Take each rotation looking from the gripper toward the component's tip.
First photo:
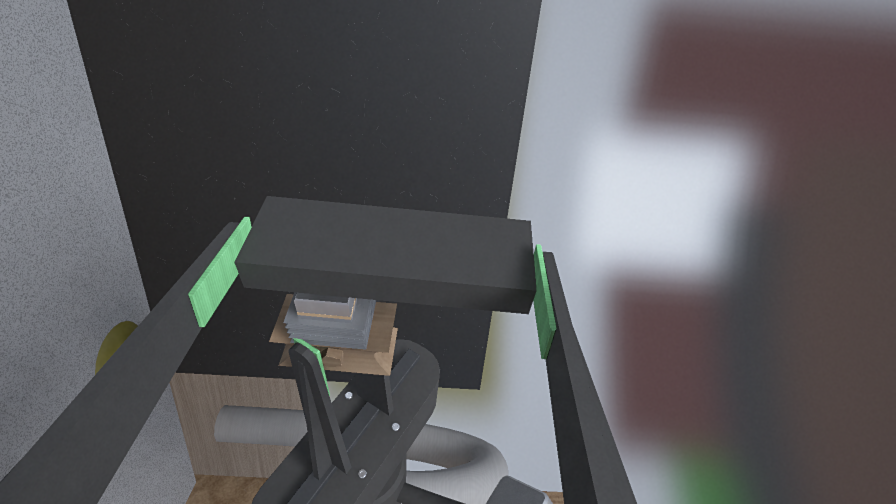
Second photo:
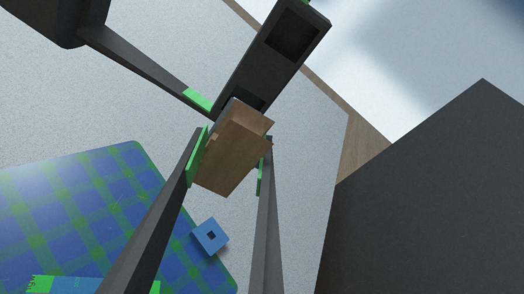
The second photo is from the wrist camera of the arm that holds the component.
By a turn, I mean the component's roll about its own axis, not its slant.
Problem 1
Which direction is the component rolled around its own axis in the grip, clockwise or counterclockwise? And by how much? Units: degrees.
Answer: 27.8° clockwise
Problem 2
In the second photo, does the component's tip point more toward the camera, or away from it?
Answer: away
